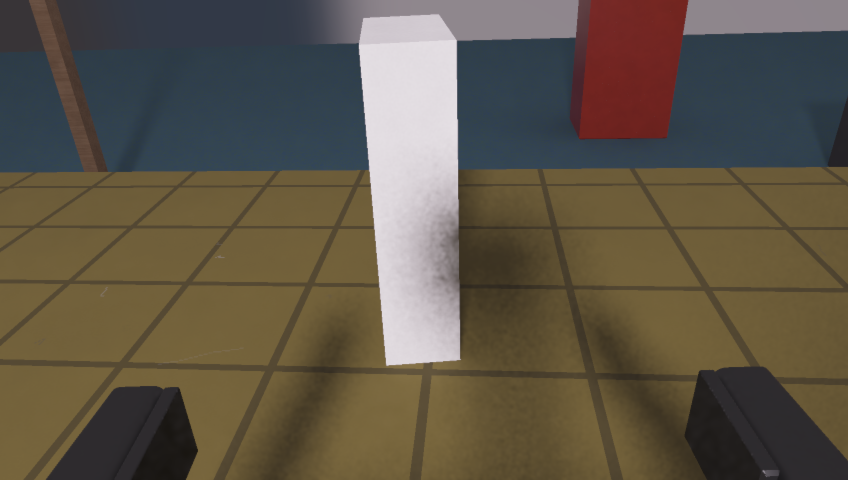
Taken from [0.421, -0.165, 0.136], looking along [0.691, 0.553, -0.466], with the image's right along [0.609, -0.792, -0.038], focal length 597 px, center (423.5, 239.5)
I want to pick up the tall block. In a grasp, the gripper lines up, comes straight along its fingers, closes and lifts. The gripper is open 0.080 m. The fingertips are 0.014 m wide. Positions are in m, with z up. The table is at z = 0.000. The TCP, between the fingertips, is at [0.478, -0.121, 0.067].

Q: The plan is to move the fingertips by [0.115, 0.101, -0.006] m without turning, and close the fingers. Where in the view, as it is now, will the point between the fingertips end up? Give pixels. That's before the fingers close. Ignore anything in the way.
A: [406, 143]

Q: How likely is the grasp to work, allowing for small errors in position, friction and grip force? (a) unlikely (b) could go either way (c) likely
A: c
